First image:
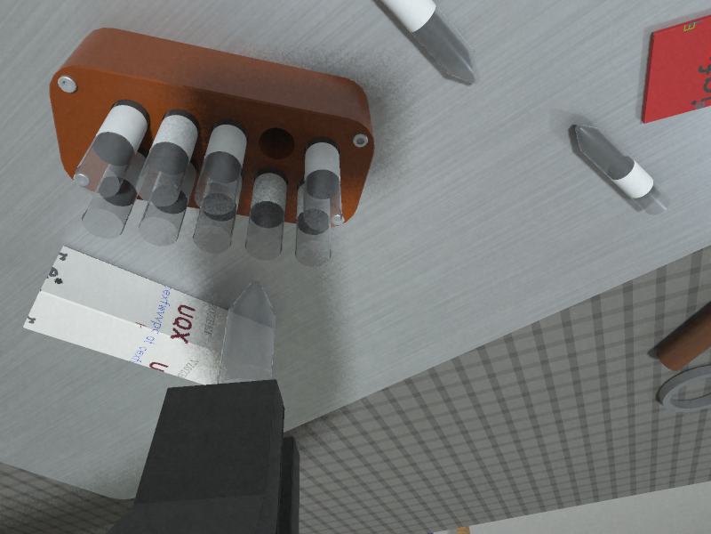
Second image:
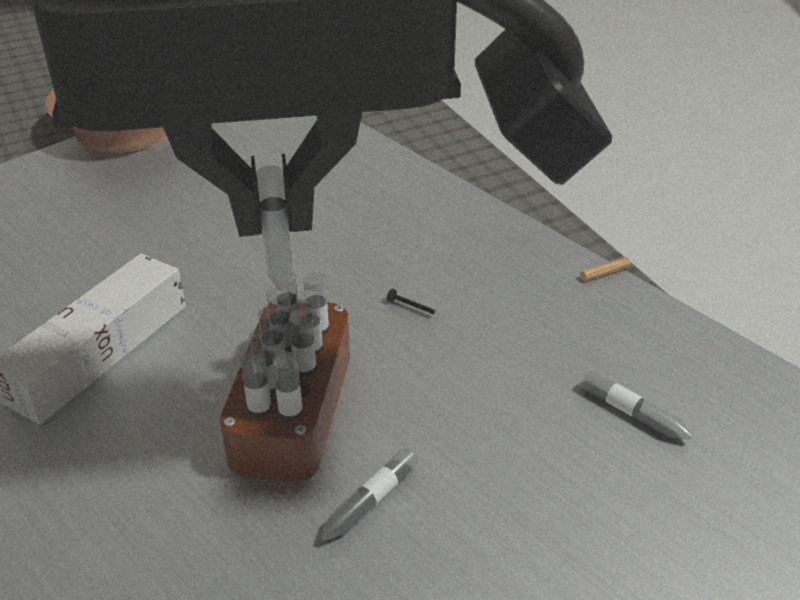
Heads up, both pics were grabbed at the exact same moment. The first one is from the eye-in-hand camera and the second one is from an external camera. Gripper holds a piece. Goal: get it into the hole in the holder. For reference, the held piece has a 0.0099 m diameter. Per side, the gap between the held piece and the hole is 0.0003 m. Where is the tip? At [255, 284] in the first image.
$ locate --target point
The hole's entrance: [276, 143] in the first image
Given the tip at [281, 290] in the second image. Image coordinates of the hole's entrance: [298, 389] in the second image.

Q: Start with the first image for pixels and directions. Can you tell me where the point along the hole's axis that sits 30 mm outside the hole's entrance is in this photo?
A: [270, 207]

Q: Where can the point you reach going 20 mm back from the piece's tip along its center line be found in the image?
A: [246, 359]

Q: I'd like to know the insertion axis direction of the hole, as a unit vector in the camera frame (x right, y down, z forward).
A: [-0.05, -0.70, 0.71]

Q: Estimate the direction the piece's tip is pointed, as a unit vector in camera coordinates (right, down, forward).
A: [-0.05, -0.70, 0.71]

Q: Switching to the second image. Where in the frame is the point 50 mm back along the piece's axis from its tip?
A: [270, 184]

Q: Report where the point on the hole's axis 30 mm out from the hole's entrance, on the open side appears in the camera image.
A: [293, 338]

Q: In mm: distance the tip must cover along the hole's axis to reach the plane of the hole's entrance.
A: 54 mm

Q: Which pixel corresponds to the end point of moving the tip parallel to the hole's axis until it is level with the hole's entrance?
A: [291, 387]

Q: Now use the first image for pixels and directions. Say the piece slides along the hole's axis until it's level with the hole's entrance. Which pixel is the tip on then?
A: [271, 152]

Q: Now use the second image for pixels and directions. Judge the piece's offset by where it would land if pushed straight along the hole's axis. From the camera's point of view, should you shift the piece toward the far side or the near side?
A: The near side
